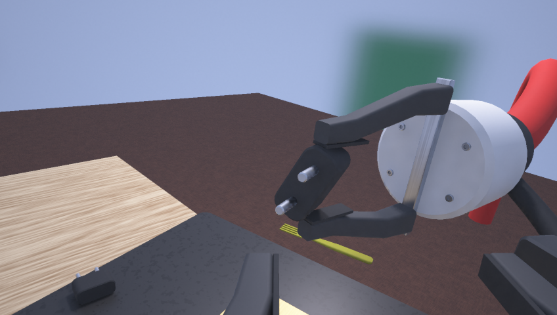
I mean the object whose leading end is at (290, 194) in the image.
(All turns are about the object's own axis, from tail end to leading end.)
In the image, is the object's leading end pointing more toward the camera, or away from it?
Toward

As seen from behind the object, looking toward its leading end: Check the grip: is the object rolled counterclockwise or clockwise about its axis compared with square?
Counterclockwise

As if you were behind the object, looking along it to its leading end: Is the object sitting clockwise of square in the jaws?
No
